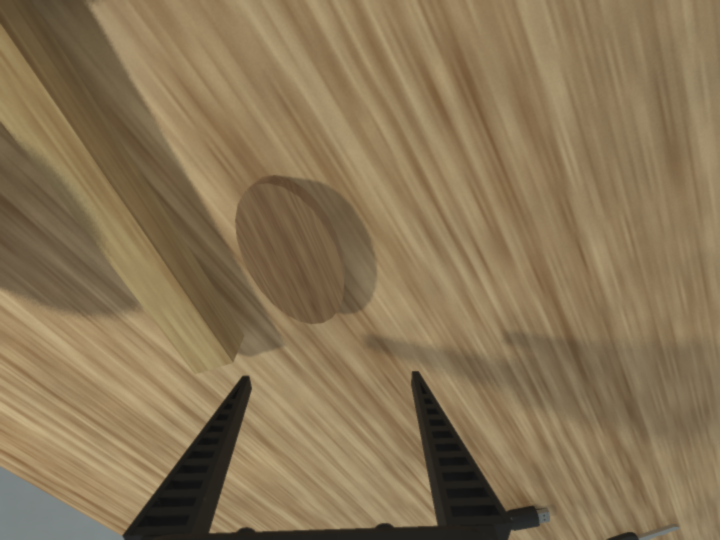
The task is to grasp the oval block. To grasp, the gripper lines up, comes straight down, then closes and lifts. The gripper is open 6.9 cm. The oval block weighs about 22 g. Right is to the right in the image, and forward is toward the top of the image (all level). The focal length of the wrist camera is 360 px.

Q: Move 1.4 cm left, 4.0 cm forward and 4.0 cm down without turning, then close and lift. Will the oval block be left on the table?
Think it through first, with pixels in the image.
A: Open fingertips: (229, 257) and (375, 254)
Their height above the table: 0.8 cm
Way in: clear.
The fingers overlap it by 0.7 cm from their tips.
Width at the pads: 4.4 cm
Once gripped, the pads press on it about 5° from head-on.
Weight: about 22 g
Center of mass: (294, 254), 0.1 cm horizontally from the middle of where it's gripped
The pads can hold that.
Answer: No.
